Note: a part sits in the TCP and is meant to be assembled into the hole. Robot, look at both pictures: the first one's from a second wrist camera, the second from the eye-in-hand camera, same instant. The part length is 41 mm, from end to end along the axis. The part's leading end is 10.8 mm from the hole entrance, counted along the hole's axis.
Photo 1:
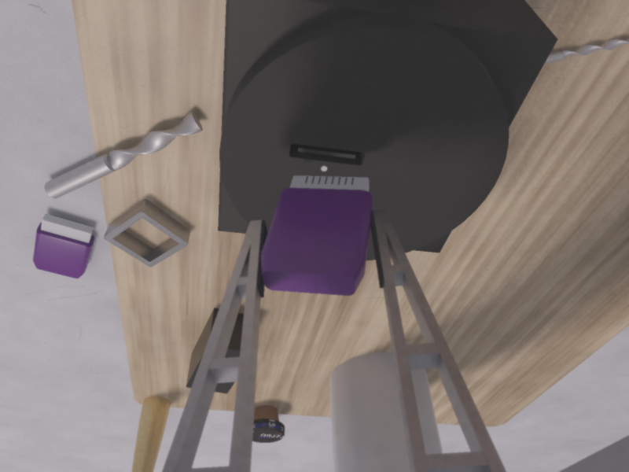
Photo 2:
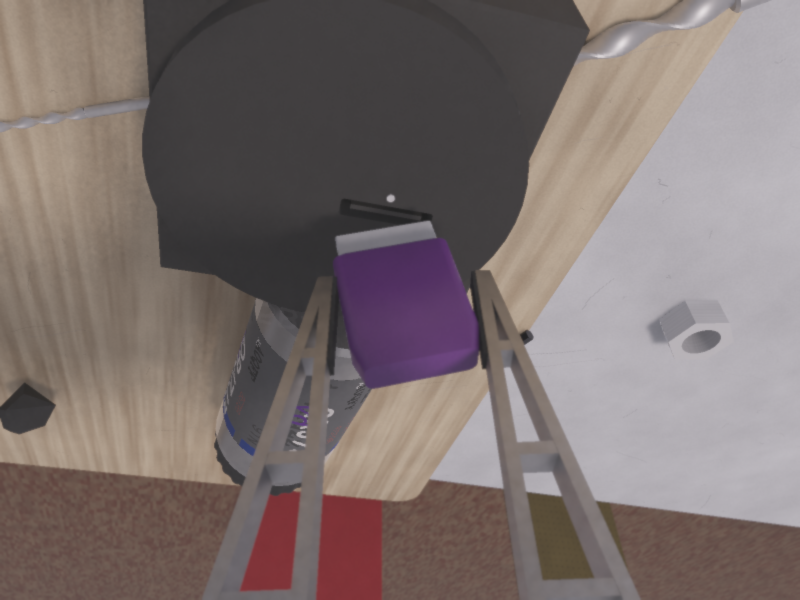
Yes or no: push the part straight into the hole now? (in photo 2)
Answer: No. Tilt the part's rear end 11° left, pivoting on its tip. Twist it 16° clockwise, as seen from its rear end. Move the part 1 mm right and 2 mm farther from the camera. Then guide it straight in.
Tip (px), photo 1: [331, 181]
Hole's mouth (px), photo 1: [327, 154]
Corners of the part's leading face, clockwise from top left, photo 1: [293, 175], [368, 176], [369, 188], [295, 186]
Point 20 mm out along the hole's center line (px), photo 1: [330, 196]
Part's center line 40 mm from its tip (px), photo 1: [308, 281]
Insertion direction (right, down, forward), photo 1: [-0.02, -0.73, 0.68]
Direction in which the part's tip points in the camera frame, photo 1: [0.16, -0.71, 0.69]
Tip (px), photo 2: [383, 234]
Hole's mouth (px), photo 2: [386, 214]
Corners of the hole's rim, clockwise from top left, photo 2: [341, 197], [433, 214], [428, 229], [338, 214]
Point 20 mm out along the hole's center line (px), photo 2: [386, 267]
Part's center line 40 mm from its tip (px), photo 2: [421, 365]
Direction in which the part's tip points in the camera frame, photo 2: [-0.21, -0.73, 0.65]
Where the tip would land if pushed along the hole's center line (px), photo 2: [383, 207]
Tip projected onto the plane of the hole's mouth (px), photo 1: [329, 160]
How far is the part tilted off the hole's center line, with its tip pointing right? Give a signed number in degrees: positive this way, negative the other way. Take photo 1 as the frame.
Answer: 11
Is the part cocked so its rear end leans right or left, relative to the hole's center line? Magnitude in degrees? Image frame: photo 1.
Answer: Left, 11°
